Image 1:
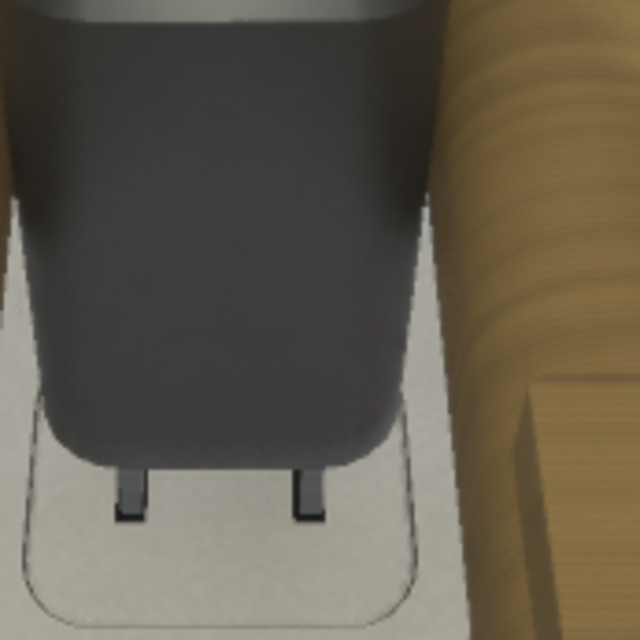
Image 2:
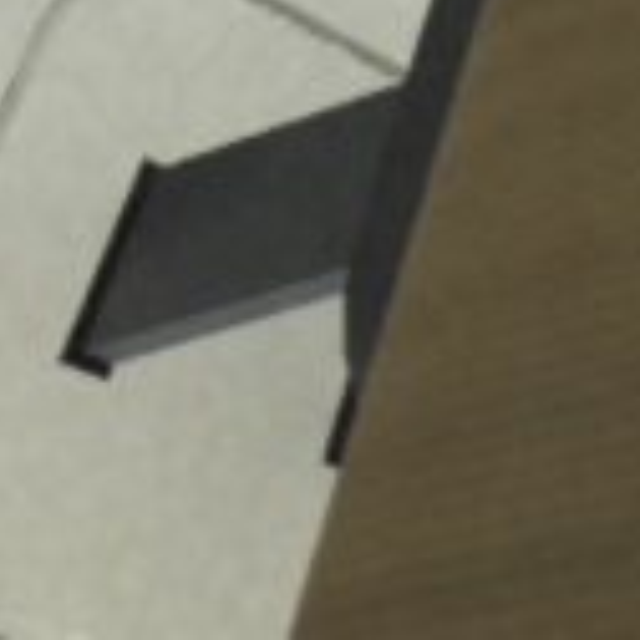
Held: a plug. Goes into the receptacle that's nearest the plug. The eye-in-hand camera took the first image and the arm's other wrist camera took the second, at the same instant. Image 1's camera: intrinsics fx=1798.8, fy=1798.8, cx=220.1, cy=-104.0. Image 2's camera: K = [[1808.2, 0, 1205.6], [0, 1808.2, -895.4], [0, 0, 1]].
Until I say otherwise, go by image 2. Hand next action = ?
It's lined up and straight, so slide it straight in.

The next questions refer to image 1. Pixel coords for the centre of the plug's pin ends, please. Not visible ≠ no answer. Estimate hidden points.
(221, 476)

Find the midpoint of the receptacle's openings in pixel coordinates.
(219, 477)

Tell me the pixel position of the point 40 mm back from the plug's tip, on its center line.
(220, 124)

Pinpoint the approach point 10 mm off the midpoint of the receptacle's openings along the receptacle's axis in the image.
(219, 404)

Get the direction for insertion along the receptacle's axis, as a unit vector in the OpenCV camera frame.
[0.00, 0.72, 0.69]

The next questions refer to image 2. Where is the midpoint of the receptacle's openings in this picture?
(254, 320)

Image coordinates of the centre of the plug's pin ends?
(259, 320)

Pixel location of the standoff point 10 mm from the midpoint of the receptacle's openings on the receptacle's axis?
(440, 262)

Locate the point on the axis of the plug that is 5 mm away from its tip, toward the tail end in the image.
(350, 291)

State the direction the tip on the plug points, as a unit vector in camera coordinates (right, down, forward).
[-0.87, 0.41, 0.28]

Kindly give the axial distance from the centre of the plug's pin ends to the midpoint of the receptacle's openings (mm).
0.2 mm

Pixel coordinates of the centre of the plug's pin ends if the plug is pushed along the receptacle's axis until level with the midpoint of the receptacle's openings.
(256, 321)

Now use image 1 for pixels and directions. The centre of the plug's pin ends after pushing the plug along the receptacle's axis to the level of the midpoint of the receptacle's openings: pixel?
(221, 477)
